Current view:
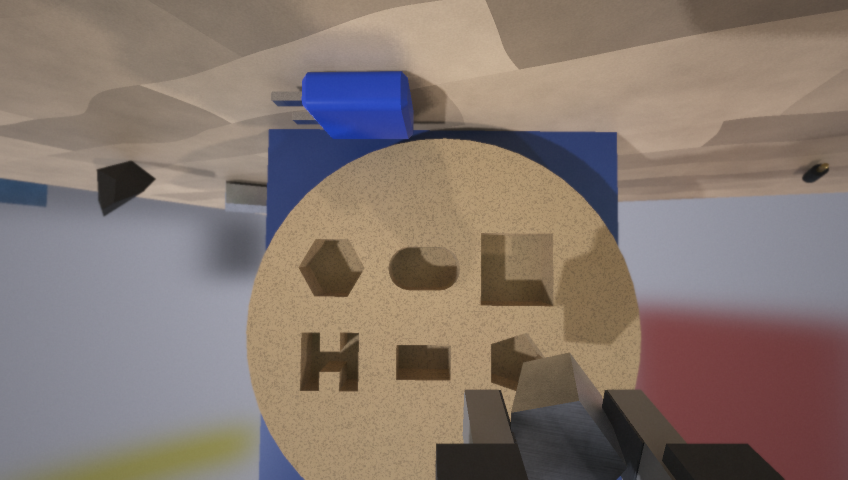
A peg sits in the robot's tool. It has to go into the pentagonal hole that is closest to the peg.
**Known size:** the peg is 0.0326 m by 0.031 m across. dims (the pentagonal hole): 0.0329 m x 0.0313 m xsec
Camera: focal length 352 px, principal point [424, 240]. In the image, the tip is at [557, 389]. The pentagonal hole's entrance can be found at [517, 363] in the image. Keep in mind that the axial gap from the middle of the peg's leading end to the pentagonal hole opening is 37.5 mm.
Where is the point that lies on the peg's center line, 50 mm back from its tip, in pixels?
[560, 451]

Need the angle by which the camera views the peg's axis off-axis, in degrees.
20 deg

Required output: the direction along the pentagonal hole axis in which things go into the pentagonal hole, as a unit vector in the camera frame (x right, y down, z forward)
[0.00, 0.04, 1.00]

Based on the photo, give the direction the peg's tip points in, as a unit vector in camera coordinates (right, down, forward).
[0.34, 0.04, 0.94]

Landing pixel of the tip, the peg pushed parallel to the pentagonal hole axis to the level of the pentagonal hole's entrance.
[530, 362]

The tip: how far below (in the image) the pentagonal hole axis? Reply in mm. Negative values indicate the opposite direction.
0

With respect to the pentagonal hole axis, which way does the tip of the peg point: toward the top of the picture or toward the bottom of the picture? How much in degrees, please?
0 deg

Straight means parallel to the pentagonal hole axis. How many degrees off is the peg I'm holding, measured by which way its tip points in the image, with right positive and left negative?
20°
